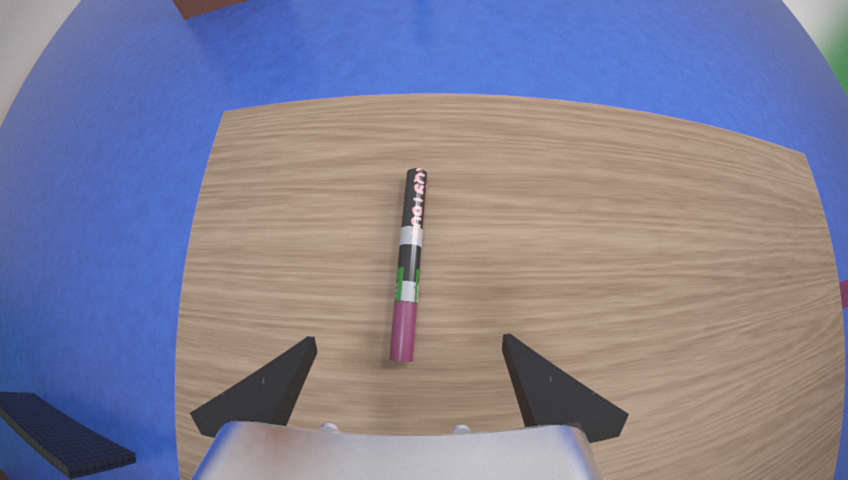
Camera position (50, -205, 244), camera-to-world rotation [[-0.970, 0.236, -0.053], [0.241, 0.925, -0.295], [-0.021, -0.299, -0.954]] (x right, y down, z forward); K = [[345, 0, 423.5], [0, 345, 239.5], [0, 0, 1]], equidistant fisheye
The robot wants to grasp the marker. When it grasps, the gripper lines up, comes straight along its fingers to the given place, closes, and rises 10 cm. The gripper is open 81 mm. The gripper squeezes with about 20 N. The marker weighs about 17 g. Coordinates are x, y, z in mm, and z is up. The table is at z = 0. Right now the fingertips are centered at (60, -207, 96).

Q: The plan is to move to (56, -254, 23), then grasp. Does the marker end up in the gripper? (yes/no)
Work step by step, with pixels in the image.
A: Open fingertips: (343, 274) and (464, 271)
Their height above the table: 23 mm
Way in: clear.
Between the pads: nothing. They close 5 mm short of it.
Answer: no

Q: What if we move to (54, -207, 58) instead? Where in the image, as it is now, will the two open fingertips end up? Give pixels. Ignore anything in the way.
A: (347, 342) and (497, 339)

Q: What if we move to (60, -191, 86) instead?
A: (330, 376) and (506, 374)

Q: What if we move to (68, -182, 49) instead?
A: (337, 388) and (481, 387)

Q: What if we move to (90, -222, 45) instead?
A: (292, 329) and (426, 331)

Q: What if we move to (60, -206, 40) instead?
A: (346, 346) and (483, 344)

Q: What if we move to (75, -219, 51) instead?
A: (312, 328) and (453, 328)

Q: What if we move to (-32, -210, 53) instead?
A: (497, 299) and (621, 291)

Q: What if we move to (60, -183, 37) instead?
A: (356, 382) and (492, 380)
